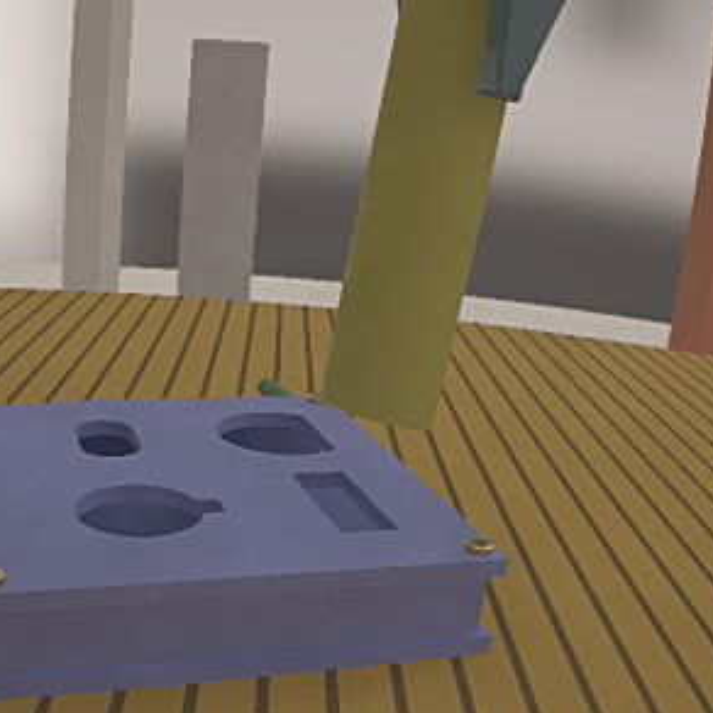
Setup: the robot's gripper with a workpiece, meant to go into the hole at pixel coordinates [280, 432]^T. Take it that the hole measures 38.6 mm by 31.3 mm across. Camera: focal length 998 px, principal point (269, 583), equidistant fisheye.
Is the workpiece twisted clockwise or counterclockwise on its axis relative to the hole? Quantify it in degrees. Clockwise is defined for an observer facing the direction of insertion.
Clockwise, 24°
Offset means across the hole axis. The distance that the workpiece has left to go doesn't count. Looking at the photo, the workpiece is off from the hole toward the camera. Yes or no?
Yes
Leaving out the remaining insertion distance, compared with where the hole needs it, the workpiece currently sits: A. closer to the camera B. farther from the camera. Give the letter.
A
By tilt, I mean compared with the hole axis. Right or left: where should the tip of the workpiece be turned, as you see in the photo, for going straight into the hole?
right
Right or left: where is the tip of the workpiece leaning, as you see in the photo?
left
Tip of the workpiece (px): (389, 408)
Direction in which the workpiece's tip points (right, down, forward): [-0.19, 0.90, 0.40]
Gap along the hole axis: 26.2 mm
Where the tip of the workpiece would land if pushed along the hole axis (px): (376, 509)
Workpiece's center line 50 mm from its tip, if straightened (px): (414, 199)
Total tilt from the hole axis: 7°
